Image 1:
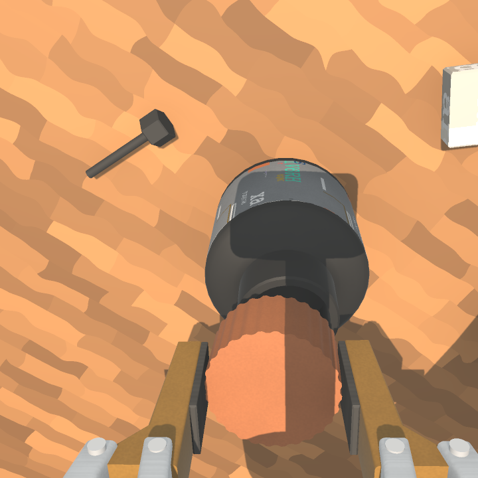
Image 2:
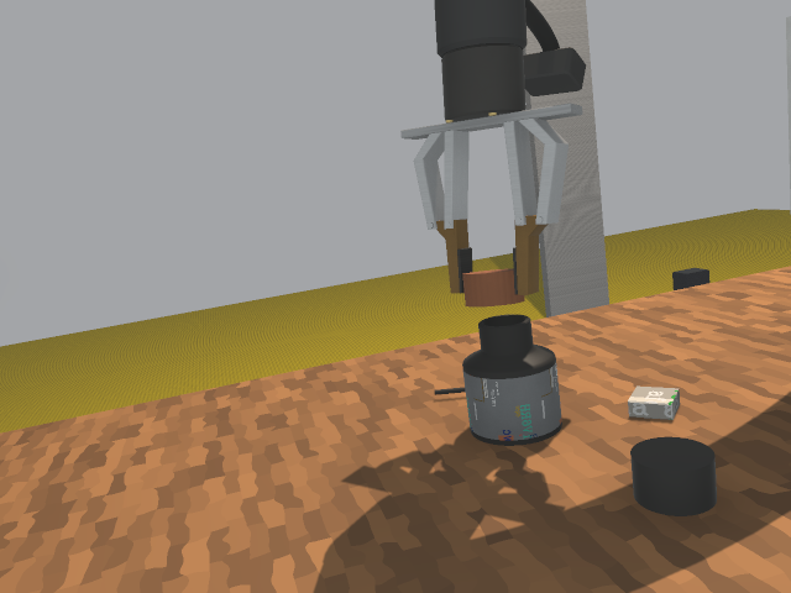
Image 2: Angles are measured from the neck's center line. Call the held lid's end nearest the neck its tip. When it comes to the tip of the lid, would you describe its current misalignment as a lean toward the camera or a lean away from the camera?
Toward

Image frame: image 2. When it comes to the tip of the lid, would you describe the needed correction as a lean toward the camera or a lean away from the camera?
Away

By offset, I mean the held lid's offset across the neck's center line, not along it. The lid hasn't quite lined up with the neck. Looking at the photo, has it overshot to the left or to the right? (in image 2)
It has overshot to the left.

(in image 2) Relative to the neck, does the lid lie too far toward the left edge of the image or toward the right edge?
It lies too far toward the left edge.

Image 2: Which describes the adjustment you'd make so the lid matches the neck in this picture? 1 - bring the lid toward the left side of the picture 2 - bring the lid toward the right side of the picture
2
